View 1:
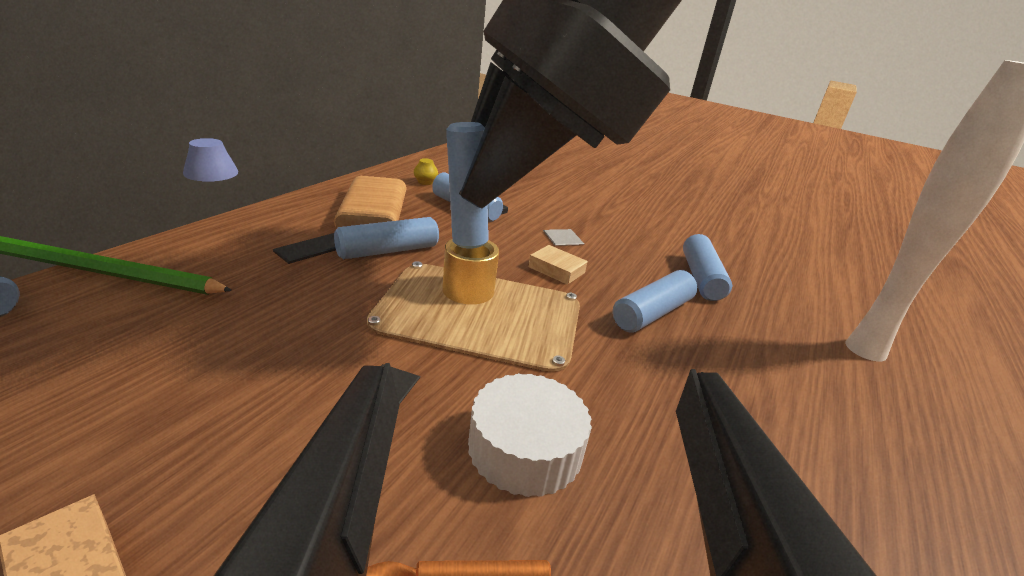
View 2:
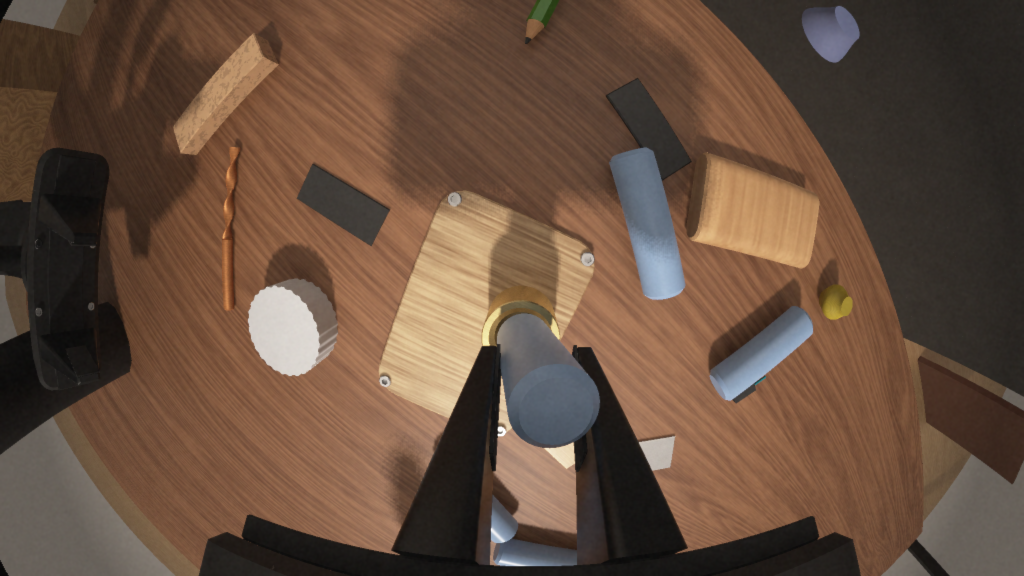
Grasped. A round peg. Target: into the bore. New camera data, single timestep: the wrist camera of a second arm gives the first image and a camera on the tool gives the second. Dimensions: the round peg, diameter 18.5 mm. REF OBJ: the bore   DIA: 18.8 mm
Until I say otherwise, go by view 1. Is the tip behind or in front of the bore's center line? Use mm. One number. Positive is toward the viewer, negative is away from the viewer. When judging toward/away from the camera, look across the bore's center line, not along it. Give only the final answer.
-1
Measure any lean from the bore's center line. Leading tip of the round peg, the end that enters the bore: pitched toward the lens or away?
Toward the lens
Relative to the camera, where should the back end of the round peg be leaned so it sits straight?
Toward the camera
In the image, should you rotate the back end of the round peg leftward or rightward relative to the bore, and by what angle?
Rightward, 7°
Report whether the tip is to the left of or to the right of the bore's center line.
left
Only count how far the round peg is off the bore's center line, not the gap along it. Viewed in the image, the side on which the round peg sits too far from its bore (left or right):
Left
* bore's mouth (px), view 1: [472, 247]
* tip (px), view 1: [470, 243]
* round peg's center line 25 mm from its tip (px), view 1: [468, 196]
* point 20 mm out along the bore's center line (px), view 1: [475, 211]
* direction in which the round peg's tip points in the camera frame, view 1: [0.00, 0.90, 0.44]
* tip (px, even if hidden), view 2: [523, 338]
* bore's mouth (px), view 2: [520, 339]
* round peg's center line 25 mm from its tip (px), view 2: [532, 360]
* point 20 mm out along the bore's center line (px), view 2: [520, 361]
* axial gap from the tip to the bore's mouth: 2 mm
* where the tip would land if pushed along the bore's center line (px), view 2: [523, 336]
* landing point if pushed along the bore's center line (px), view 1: [470, 246]
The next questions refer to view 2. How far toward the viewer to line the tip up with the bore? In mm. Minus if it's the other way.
-1
